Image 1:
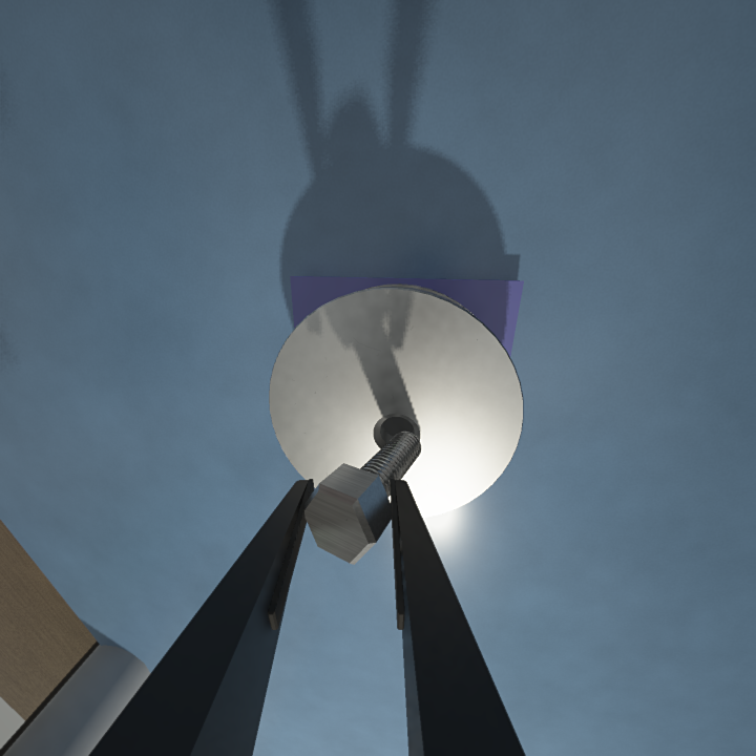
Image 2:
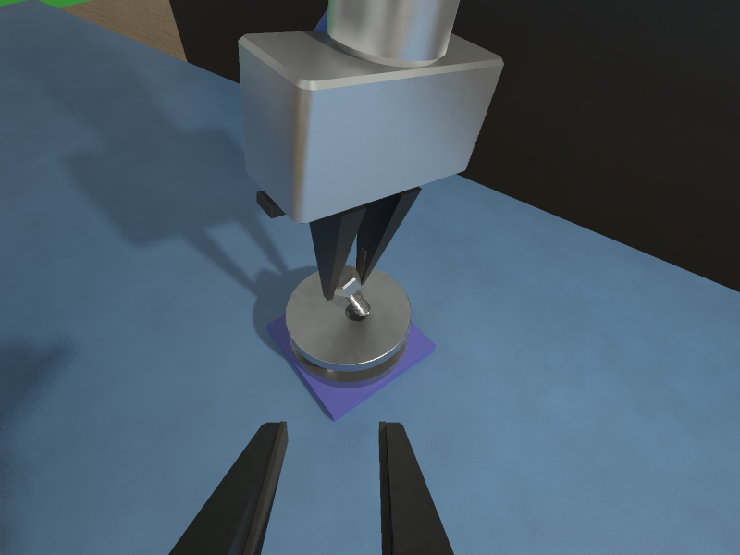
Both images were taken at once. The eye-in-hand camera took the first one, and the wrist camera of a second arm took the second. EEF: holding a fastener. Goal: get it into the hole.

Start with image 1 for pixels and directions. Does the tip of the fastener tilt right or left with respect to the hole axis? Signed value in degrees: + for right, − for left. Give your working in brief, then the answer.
Tip at (407, 445)
30 mm back along its center line: (359, 498)
If it were straight, that would be at (400, 519)
The difference has a component of 43.4 px left
At about 4.46 px/mm, that's 43.4 / 4.46 = 9.7 mm
Its back end leans asin(9.7 / 30) = 19° that way, so its tip points right
Answer: +19
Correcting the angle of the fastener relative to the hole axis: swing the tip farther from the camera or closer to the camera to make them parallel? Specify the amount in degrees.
Closer, 4 degrees
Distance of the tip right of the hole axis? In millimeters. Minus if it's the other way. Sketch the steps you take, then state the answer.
Tip at (407, 445), hole at (396, 435)
Gap along the axis ≈ 1.6 mm
Pushed straight in, it lands at (407, 442)
Its miss has a component of 12.1 px right
Scale that way ≈ 3.13 px/mm
Offset = 12.1 / 3.13 = 3.9 mm
Answer: +3.9
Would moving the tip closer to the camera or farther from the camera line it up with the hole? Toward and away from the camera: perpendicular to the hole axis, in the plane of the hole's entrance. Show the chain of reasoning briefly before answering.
Image 1: tip at (407, 445), hole at (396, 435)
Image 2: tip at (363, 310), hole at (356, 312)
Let g be the gap along the axis, d the offset away from image 1's camera, and s the offset to the right in image 1
s ≈ 3.9 mm
In image 1 it looks 2.4 mm out along the axis: 0.52 g + 0.85 d - 0.03 s = 2.4
In image 2 it looks 1.2 mm out along the axis: 0.6 g - 0.68 d + 0.42 s = 1.2
Solving: g = 1.6 mm, d = 2.0 mm
Answer: Closer
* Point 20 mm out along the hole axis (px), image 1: (389, 475)
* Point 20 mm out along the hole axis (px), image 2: (356, 292)
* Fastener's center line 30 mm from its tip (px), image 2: (347, 285)
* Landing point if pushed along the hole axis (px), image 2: (363, 311)
